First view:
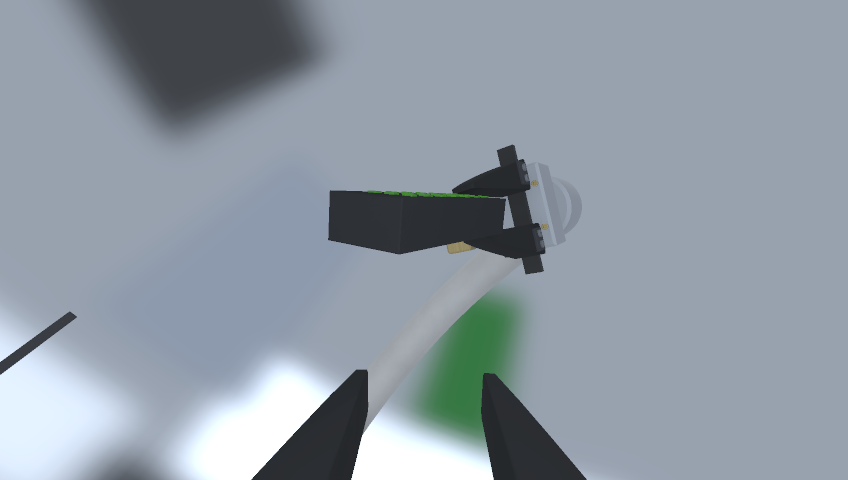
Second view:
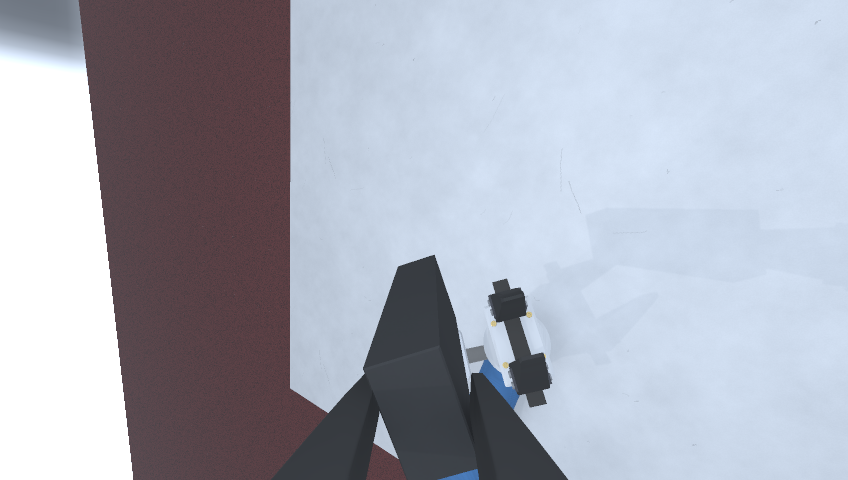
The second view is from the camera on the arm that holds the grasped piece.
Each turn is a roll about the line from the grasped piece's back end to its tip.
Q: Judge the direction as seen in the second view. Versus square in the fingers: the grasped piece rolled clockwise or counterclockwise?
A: Counterclockwise
